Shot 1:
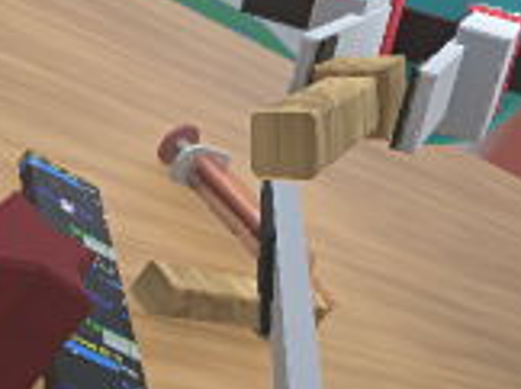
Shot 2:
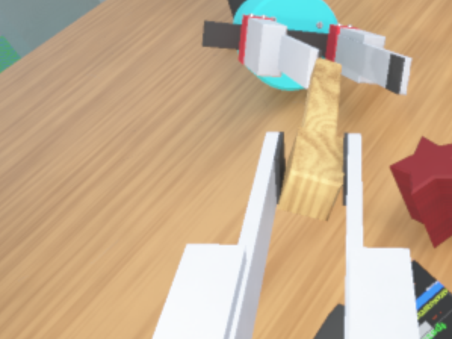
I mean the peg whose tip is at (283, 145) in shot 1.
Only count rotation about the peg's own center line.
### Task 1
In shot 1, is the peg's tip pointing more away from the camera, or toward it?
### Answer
toward
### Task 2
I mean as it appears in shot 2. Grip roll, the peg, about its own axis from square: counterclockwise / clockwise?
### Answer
clockwise
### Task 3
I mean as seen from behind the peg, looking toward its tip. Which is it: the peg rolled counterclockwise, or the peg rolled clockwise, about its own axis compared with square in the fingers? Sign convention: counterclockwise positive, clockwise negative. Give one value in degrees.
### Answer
-17
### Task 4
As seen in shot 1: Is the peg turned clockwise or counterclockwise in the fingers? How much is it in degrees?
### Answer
17 degrees counterclockwise
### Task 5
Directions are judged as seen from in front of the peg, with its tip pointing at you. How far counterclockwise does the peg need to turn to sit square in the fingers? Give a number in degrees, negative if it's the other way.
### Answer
-17
